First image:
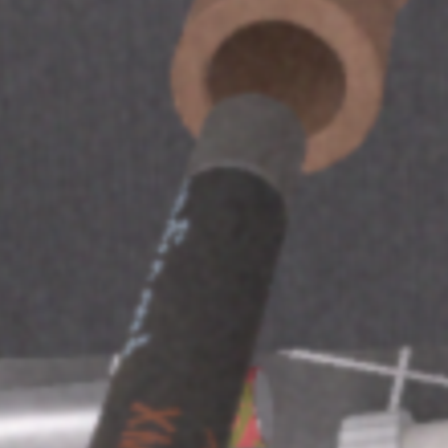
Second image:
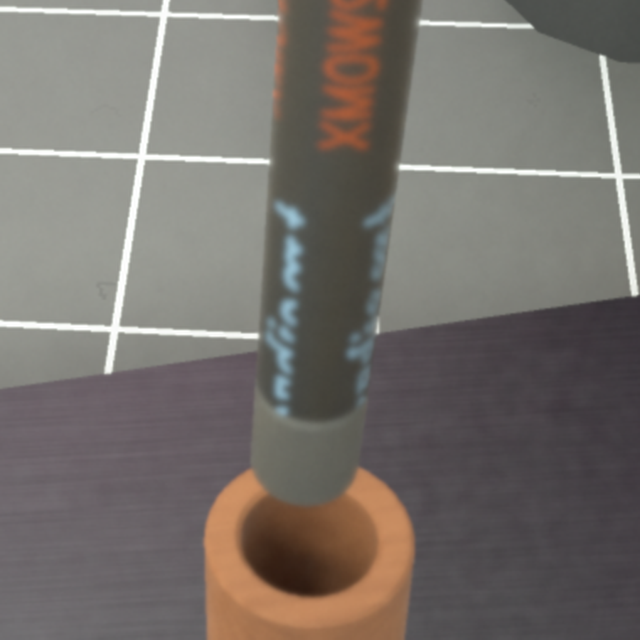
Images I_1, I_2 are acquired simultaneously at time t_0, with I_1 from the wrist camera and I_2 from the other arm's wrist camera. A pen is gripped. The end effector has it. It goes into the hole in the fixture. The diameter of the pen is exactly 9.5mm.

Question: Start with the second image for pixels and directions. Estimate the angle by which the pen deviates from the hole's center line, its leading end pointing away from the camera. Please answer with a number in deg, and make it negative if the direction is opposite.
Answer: 1.5
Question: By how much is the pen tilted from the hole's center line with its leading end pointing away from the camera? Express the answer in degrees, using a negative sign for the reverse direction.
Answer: 1.5
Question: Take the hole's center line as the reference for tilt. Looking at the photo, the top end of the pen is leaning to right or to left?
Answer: right
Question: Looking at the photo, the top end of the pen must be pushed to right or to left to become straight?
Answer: left
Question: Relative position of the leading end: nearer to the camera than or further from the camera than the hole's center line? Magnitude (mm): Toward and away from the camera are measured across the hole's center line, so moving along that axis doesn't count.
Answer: 1 mm nearer
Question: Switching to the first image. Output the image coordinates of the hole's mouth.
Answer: (275, 86)
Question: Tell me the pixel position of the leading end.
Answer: (255, 135)
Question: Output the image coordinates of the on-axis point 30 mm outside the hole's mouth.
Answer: (230, 262)
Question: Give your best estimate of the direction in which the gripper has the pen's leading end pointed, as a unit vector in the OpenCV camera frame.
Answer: [0.27, -0.58, 0.77]
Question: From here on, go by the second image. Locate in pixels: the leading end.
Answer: (303, 468)
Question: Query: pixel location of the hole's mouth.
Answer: (309, 535)
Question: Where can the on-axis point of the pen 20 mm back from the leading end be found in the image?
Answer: (318, 321)
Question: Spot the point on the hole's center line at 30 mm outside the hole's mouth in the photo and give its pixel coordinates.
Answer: (319, 318)
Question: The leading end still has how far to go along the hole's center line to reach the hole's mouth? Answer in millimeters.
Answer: 11 mm
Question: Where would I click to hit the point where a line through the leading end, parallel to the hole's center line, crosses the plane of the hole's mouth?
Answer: (300, 540)
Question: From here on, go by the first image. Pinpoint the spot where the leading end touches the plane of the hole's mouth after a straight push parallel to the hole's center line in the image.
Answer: (270, 78)
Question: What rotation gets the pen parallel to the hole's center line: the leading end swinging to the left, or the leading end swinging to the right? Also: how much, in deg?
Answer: 1.3° left
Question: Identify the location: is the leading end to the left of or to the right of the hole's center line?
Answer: left
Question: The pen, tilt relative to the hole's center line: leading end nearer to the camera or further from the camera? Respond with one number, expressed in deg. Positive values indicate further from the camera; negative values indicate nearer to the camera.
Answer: -2.1
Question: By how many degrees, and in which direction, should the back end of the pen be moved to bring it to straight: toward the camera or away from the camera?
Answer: 2.1°, toward the camera
